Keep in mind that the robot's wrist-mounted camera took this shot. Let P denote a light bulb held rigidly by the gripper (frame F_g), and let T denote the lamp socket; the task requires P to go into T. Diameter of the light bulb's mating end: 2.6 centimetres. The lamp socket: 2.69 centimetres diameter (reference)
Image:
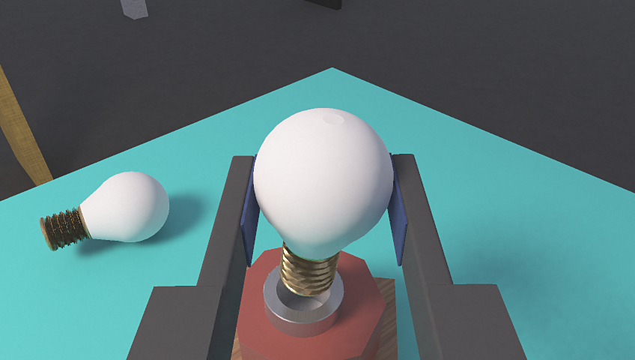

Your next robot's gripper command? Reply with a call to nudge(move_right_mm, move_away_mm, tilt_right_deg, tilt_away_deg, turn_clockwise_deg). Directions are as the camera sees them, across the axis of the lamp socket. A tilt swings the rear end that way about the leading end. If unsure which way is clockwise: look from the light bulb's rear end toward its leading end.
nudge(-1.6, 4.2, -6, 1, 0)
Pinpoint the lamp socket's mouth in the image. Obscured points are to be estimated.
x=303, y=287
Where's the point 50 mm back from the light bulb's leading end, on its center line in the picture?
x=320, y=193
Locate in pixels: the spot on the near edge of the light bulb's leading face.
x=307, y=295
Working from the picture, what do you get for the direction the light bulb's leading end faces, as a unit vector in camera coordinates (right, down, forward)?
[-0.12, 0.78, 0.62]
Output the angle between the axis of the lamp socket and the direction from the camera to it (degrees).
38°
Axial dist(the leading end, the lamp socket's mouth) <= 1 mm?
no
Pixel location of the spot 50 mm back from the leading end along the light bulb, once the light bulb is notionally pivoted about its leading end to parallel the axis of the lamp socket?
x=306, y=191
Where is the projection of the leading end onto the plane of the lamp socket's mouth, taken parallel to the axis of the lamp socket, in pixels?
x=307, y=294
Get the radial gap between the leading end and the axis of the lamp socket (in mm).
4.5 mm
